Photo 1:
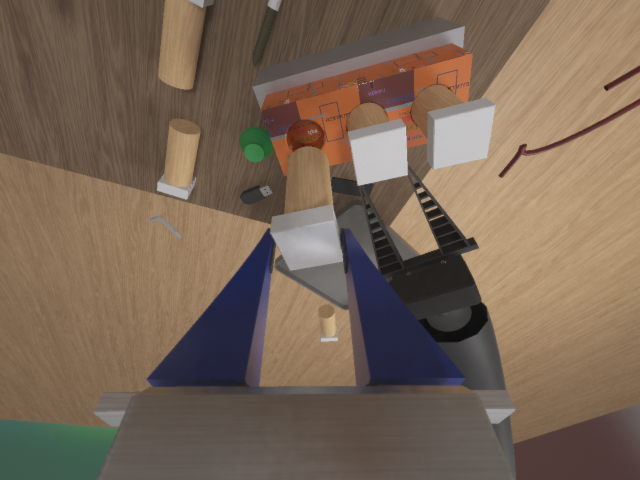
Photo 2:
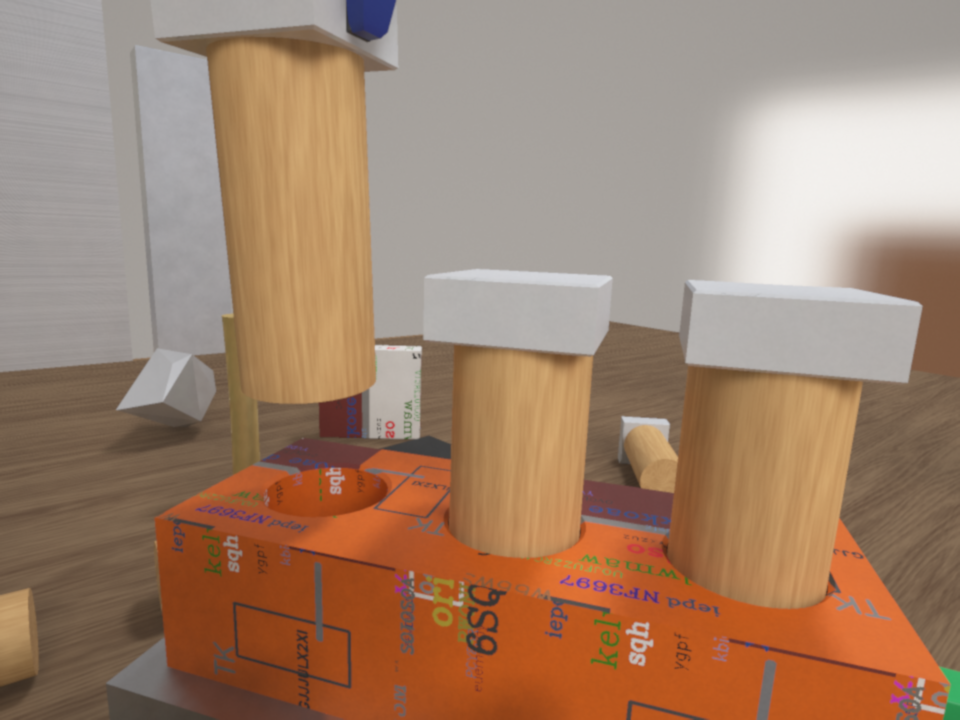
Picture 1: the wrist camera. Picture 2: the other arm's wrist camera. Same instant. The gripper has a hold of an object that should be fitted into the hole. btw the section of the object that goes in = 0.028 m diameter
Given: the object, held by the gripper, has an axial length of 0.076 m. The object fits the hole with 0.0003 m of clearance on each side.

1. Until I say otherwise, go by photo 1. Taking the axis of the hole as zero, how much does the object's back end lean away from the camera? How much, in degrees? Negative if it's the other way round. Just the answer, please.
3.8

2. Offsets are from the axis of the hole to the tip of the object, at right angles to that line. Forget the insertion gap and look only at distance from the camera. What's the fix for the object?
Move it toward the camera.

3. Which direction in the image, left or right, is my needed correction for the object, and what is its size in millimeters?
Left, 2.3 mm

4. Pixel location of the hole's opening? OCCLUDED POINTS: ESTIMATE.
(305, 139)

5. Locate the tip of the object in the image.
(308, 165)

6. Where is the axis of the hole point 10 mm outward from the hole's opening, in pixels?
(305, 145)

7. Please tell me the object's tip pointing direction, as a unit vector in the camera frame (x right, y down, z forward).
[-0.03, -0.72, 0.69]

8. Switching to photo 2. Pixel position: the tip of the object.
(310, 382)

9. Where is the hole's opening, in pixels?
(327, 487)

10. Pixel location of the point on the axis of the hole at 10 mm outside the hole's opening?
(326, 447)

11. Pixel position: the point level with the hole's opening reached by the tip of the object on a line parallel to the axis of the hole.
(313, 498)

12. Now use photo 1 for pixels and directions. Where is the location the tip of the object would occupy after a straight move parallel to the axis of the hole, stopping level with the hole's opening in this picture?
(308, 147)
